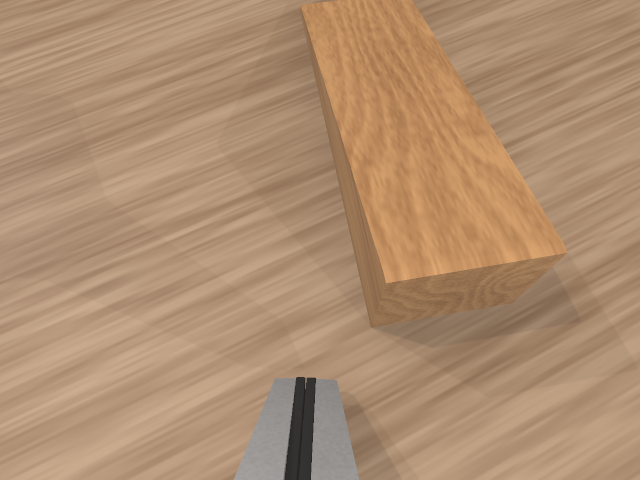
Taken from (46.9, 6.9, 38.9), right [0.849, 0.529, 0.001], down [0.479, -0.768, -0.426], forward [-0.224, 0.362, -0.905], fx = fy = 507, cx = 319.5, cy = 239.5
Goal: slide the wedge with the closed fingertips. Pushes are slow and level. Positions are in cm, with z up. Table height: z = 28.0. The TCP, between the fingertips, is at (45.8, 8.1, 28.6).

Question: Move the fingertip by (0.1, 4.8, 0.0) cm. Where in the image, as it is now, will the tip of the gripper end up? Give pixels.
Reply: (422, 210)

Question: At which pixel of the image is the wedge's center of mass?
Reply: (409, 157)

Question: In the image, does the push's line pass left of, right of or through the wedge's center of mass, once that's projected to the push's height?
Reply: Right of it

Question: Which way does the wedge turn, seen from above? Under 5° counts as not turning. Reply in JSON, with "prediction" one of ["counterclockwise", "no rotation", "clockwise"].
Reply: {"prediction": "counterclockwise"}
